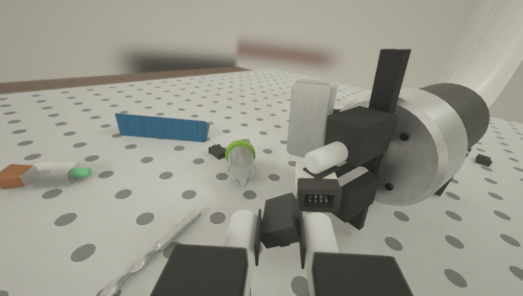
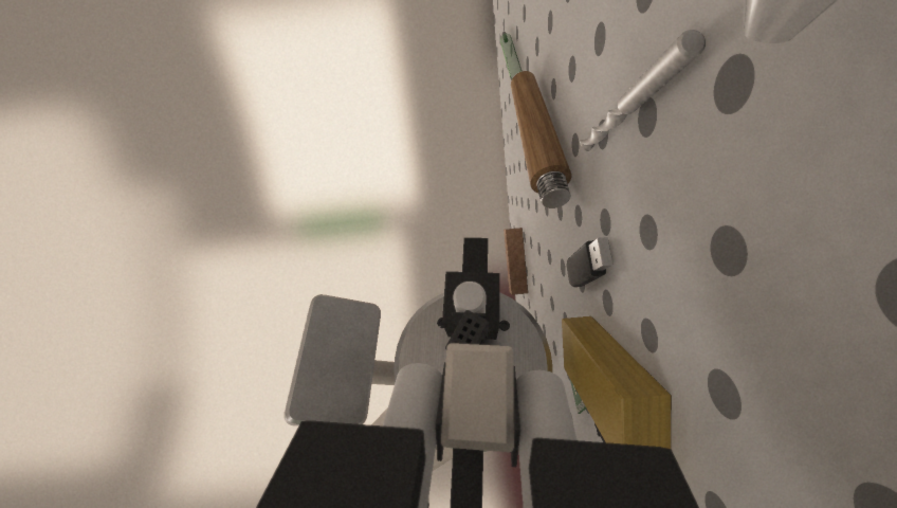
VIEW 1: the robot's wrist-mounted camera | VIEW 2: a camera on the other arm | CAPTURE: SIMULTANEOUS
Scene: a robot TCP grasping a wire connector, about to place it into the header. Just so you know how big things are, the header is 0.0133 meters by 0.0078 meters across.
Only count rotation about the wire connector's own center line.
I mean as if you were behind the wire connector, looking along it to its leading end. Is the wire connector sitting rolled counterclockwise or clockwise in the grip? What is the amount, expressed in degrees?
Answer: Counterclockwise, 27°
